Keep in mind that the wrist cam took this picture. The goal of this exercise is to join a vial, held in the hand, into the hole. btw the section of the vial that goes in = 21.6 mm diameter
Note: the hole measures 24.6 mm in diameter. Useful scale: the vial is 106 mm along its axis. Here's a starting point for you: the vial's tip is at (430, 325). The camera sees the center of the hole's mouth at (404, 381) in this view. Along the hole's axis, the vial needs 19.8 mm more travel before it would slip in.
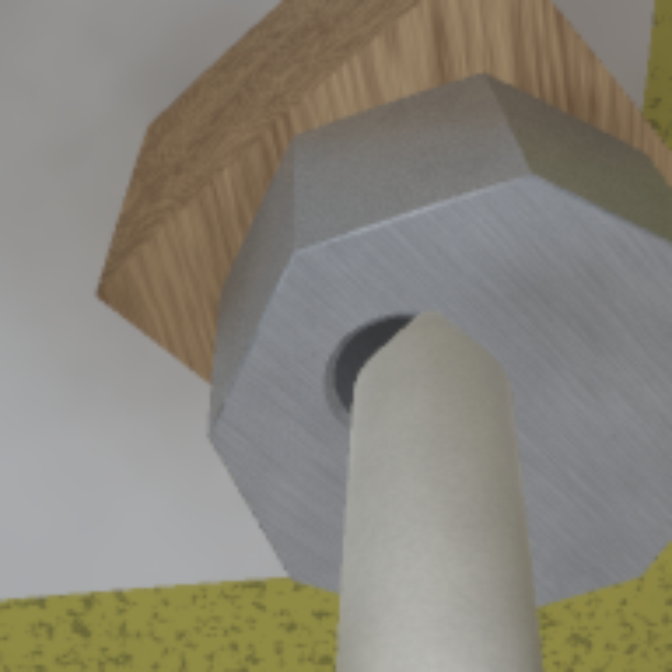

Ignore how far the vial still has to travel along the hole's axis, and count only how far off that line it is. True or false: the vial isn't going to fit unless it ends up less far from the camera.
False
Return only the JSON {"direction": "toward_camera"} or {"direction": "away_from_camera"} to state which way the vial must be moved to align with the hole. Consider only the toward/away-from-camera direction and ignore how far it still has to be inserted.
{"direction": "away_from_camera"}
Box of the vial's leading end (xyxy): [412, 310, 448, 340]
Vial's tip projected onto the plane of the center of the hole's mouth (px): (418, 265)
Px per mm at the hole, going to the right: 5.7
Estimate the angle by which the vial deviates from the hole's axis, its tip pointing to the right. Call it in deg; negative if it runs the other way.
+5
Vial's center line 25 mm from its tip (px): (433, 424)
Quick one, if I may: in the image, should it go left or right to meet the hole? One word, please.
left
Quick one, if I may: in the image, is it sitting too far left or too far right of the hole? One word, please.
right
